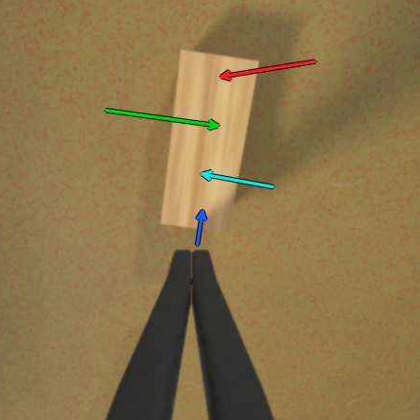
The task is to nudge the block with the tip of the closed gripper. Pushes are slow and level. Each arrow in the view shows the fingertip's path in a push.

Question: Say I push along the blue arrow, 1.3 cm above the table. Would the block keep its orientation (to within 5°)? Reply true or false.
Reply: true
